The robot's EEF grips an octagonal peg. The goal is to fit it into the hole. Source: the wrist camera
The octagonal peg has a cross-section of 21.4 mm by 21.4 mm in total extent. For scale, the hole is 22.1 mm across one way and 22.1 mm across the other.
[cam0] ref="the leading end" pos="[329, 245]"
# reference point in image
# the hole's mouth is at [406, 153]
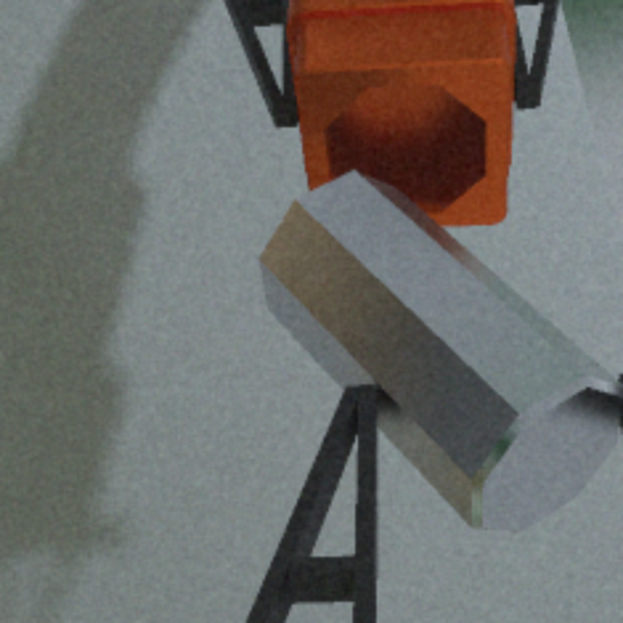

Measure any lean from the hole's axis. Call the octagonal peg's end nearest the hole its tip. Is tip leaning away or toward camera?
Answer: away
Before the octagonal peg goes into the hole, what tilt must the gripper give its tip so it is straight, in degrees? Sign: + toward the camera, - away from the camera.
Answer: +3°
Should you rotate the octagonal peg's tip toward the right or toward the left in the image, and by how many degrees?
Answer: Toward the right, 34°
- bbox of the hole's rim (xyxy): [324, 84, 486, 215]
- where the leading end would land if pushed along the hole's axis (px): [331, 161]
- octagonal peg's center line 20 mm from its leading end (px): [418, 332]
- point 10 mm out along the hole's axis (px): [407, 201]
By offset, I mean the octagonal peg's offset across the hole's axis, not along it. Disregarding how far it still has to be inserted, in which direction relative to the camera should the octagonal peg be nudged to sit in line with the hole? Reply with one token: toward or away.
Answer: toward
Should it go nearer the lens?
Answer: Yes
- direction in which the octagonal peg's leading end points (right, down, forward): [-0.57, -0.61, 0.55]
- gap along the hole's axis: 17 mm
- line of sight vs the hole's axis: 39 degrees
